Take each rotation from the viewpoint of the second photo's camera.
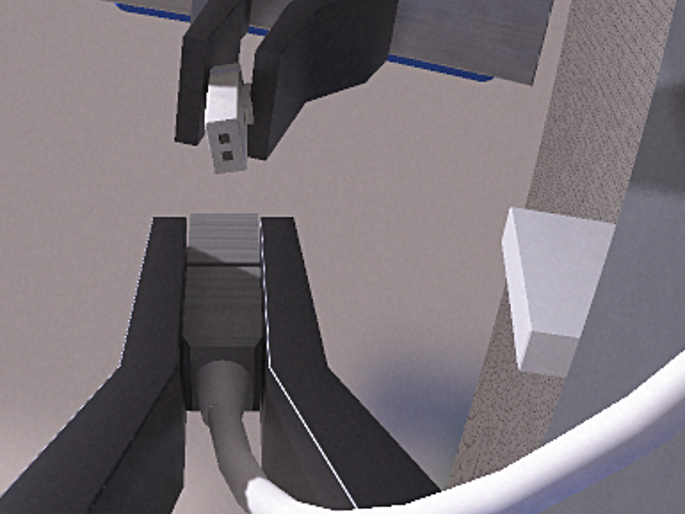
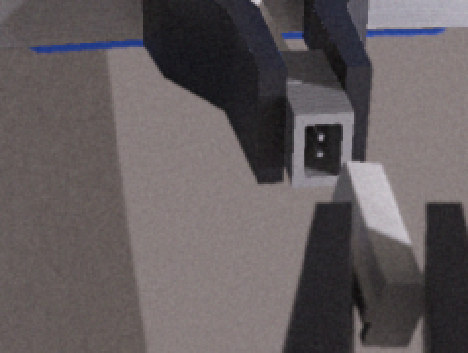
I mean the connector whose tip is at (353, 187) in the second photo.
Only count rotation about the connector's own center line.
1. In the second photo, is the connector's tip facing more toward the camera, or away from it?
away

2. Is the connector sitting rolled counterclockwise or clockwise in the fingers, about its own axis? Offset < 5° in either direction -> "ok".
clockwise

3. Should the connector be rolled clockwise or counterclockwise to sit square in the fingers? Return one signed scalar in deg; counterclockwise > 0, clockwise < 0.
16
